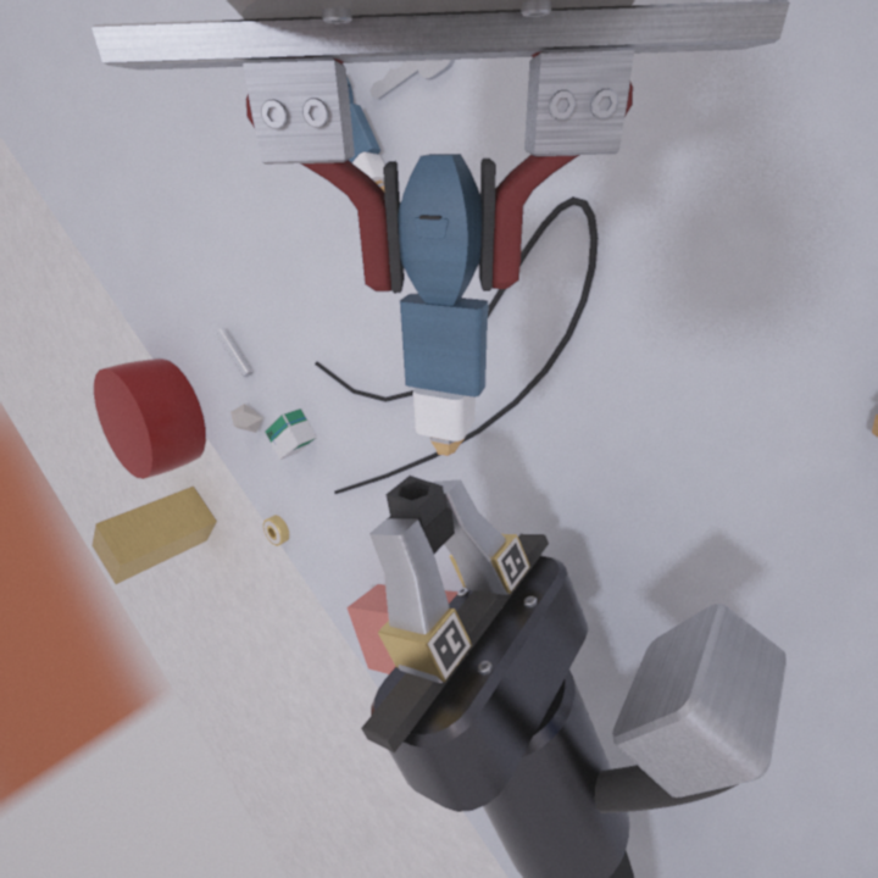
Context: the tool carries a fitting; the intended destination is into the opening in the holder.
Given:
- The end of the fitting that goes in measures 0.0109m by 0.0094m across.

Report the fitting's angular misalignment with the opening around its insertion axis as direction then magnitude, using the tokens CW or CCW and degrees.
CCW 14
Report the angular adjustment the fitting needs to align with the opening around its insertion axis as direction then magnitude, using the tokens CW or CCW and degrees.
CW 14
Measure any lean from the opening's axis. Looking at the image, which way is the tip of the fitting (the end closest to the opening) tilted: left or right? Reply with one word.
left
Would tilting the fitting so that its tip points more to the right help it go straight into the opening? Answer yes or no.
yes
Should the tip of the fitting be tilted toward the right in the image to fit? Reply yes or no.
yes
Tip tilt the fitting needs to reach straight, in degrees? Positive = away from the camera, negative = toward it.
-4°
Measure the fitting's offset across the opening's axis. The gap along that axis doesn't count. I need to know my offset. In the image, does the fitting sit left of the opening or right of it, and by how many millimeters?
Right of it, 12.1 mm
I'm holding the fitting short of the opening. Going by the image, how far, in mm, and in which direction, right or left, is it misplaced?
12.1 mm, right
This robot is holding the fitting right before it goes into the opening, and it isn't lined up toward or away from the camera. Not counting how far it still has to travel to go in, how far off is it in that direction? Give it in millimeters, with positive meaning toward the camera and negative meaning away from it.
+21.8 mm
